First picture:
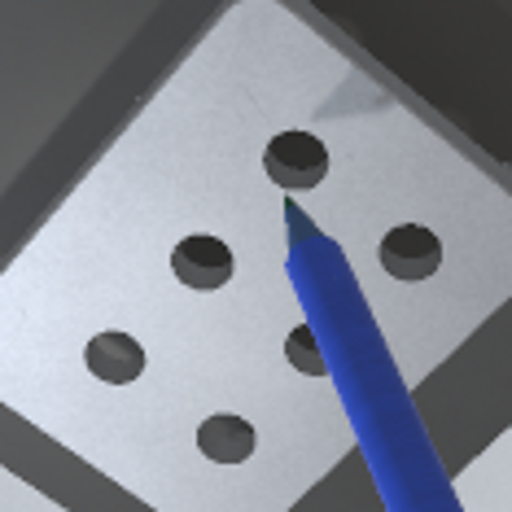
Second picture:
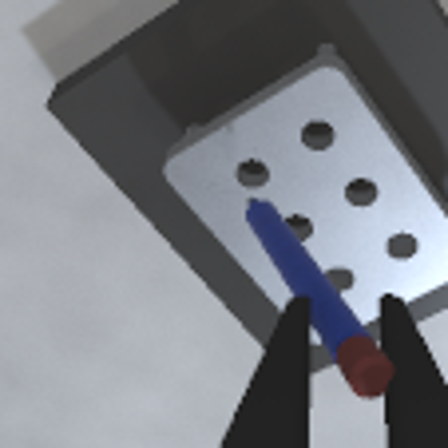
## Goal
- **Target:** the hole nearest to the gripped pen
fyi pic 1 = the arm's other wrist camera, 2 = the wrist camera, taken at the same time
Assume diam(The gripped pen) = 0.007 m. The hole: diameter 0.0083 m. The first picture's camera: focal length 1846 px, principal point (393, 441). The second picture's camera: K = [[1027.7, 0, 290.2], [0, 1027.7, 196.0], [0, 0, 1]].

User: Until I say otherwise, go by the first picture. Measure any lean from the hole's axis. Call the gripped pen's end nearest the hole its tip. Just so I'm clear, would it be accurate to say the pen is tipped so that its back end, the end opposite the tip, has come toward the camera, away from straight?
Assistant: No

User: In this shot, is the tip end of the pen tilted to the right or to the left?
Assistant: It's tilted to the left.

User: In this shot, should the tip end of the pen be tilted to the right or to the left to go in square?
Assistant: It should be tilted to the right.

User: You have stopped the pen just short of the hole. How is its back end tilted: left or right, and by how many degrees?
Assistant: Right, 21°
